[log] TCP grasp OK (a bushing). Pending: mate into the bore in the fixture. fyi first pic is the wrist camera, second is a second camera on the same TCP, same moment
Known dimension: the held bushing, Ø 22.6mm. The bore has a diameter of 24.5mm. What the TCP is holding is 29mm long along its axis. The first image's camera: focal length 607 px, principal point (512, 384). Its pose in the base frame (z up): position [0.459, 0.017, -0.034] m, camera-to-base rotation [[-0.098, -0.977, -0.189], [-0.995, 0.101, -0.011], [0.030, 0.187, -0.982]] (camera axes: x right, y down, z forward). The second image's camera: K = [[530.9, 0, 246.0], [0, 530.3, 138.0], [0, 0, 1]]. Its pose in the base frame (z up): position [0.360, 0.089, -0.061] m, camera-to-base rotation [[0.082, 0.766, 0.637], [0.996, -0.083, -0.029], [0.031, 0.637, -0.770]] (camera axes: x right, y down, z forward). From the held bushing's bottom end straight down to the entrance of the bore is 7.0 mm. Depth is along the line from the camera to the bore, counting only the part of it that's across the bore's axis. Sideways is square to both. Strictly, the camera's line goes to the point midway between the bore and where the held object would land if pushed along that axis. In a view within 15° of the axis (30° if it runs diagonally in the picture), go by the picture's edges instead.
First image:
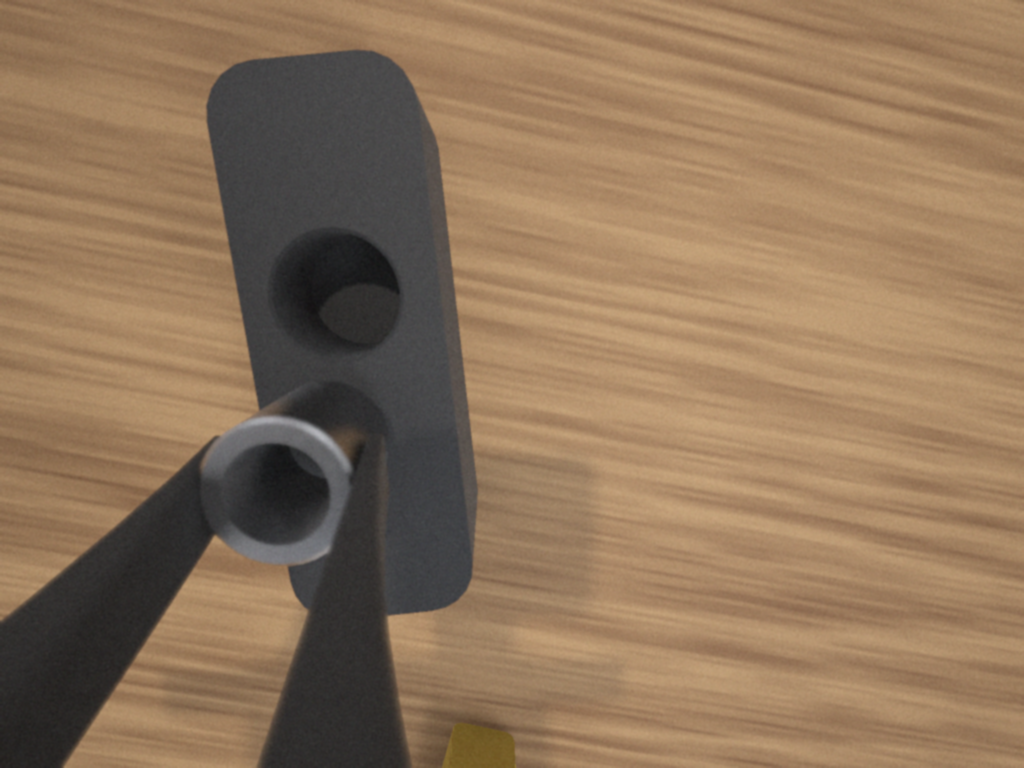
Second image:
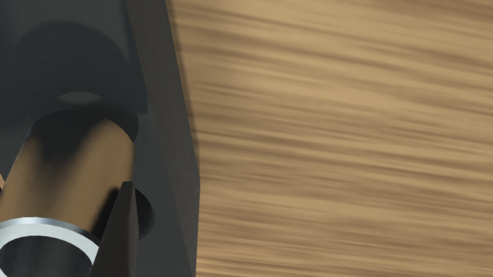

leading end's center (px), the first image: (329, 439)
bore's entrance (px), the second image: (103, 214)
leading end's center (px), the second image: (81, 153)
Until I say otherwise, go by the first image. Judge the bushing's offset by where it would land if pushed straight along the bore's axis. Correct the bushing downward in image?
No
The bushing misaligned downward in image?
Yes
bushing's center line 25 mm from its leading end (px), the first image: (284, 486)
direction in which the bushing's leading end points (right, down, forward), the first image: [-0.03, -0.19, 0.98]
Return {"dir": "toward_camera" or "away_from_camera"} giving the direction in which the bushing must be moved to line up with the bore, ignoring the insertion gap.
{"dir": "toward_camera"}
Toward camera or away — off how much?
14 mm away from the camera.
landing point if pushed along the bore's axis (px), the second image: (88, 132)
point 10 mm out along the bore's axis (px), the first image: (321, 299)
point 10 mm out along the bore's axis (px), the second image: (95, 245)
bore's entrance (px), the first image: (335, 296)
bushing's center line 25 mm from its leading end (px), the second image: (51, 248)
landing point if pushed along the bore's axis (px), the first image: (338, 429)
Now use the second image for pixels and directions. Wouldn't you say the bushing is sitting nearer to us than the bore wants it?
Yes
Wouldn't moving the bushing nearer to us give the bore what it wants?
No
